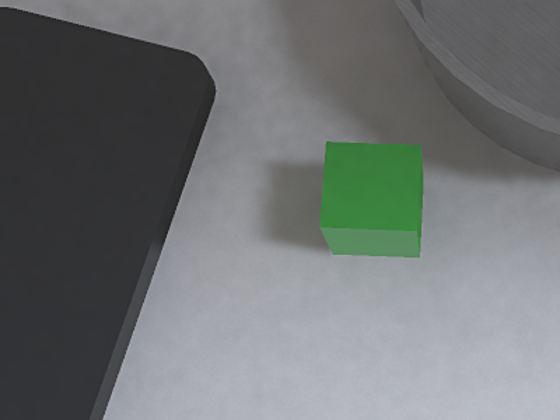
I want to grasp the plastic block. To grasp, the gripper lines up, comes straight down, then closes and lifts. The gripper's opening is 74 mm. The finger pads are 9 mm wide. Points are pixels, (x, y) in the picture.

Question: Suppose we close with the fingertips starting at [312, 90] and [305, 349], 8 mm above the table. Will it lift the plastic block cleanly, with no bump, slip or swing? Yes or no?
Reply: No
